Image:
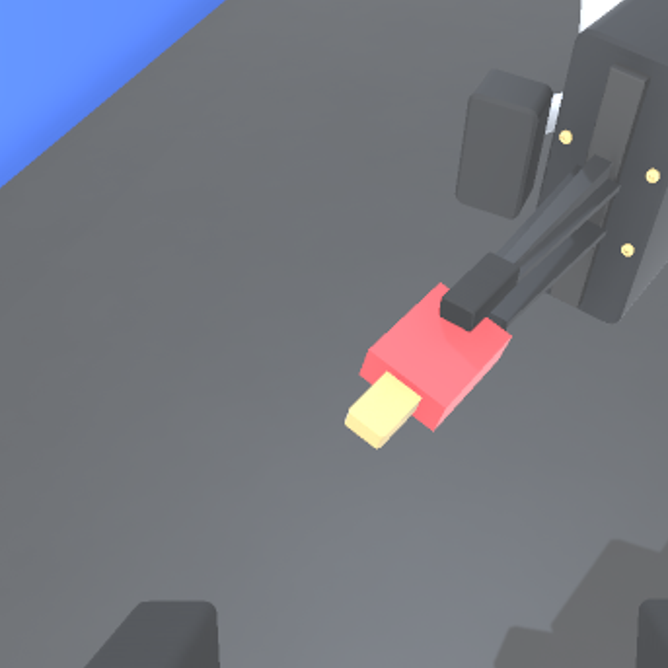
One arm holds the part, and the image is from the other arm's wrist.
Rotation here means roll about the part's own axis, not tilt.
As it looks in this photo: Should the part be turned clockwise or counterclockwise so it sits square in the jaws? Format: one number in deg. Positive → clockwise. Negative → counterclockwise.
-12.8

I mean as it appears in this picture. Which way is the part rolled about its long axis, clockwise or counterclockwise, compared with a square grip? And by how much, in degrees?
Clockwise, 12.8°
